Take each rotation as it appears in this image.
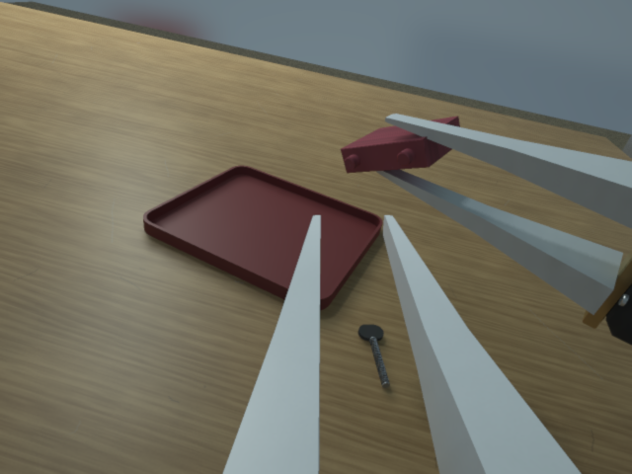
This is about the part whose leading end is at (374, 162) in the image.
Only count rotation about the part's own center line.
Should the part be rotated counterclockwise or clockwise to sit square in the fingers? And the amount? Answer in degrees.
clockwise, 27.0°
